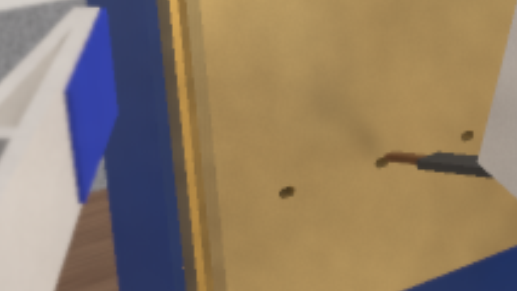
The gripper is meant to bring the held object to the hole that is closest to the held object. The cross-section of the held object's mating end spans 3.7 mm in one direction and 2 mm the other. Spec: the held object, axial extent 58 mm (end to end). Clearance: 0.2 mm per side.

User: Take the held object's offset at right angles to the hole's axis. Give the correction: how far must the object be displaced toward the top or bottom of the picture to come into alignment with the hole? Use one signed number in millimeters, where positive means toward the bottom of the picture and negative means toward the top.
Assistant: +2 mm
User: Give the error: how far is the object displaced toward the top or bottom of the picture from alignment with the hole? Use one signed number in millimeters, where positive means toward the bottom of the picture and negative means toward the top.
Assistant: -2 mm
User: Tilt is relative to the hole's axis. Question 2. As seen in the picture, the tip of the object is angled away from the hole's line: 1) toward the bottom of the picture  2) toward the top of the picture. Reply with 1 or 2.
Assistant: 1
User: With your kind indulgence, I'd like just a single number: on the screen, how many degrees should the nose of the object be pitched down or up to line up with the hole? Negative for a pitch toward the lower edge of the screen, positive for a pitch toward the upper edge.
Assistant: +8°
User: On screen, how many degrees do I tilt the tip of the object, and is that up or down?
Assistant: 8°, up
